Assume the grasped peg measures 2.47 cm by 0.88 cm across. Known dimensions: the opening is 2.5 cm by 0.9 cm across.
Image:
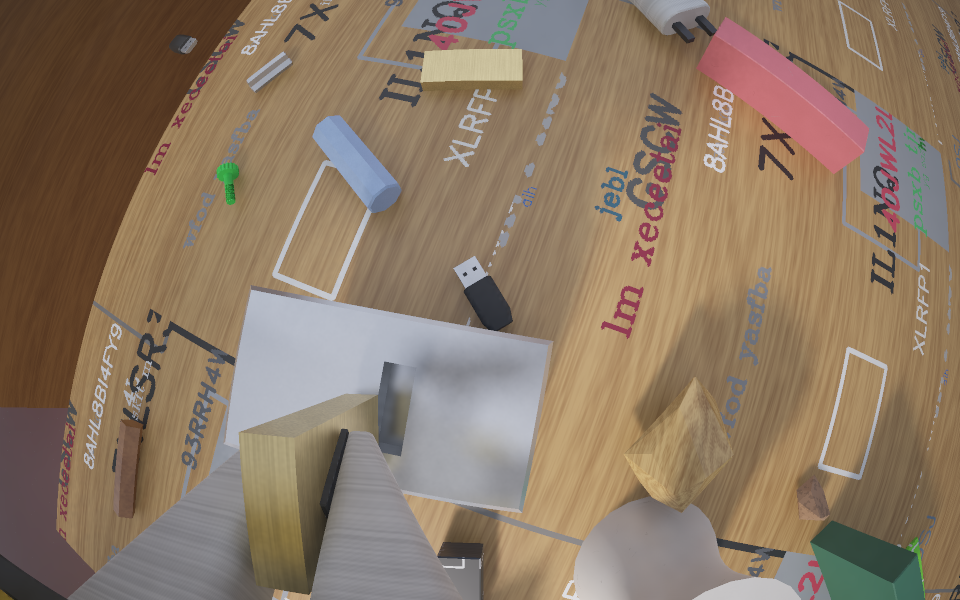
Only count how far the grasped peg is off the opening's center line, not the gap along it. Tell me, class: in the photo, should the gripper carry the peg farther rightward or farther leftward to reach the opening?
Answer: It should carry it farther rightward.
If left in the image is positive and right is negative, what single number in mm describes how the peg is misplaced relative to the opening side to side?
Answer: +7 mm
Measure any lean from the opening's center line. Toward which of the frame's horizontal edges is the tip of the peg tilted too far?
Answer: Toward the top edge
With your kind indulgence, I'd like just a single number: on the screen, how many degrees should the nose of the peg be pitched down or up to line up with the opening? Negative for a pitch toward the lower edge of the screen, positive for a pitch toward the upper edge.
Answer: -3°
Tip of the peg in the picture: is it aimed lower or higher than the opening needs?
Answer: higher
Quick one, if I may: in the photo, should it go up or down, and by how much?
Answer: Up, 8 mm
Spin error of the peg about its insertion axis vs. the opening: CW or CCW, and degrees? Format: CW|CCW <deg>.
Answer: CCW 10
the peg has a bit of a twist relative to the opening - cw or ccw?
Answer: ccw
